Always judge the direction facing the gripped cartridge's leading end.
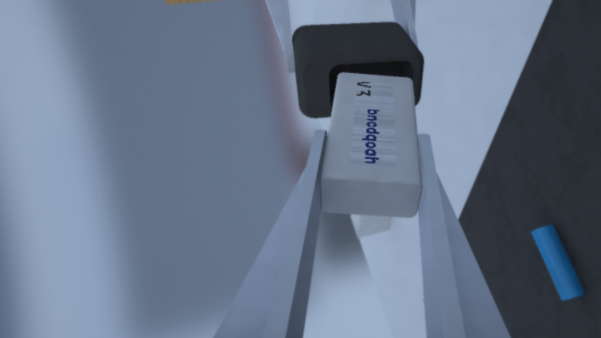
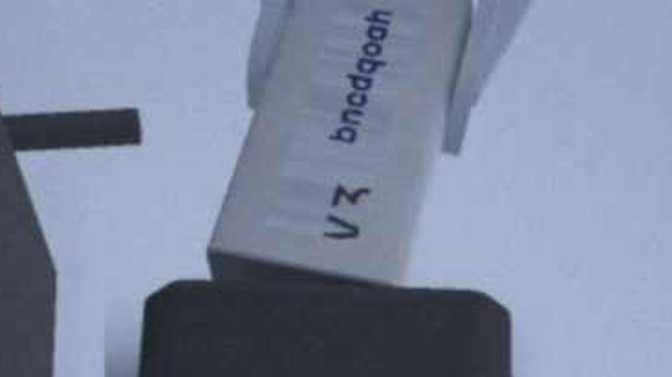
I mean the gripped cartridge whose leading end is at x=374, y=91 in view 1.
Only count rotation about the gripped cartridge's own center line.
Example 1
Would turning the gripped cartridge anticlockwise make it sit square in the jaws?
No
